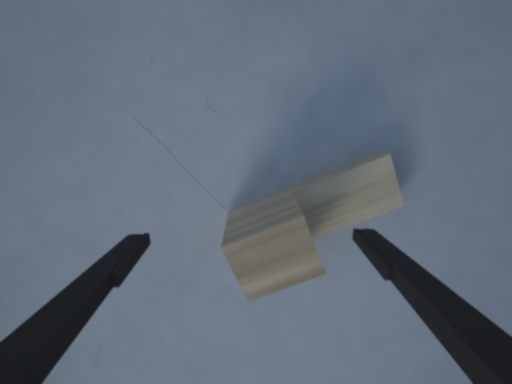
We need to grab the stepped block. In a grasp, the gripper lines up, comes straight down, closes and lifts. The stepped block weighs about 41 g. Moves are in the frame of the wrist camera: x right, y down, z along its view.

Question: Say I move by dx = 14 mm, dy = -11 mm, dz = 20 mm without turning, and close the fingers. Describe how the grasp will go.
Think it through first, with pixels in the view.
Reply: Open fingertips: (199, 207) and (367, 204)
Their height above the table: 30 mm
Way in: clear.
The fingers overlap it by 14 mm from their tips.
They only catch its edge, so the first finger pushes it aside.
Answer: A finger catches its edge, and pushes it aside.

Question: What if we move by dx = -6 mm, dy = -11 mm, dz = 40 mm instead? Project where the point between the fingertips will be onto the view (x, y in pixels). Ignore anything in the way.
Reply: (241, 204)

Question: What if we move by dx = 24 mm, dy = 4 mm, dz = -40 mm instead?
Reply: (347, 280)

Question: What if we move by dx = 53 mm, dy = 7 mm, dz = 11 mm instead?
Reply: (375, 249)

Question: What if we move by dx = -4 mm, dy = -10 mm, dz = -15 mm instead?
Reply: (240, 213)

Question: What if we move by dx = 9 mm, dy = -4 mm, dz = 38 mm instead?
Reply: (270, 216)

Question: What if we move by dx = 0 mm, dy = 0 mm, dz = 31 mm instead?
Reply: (252, 225)
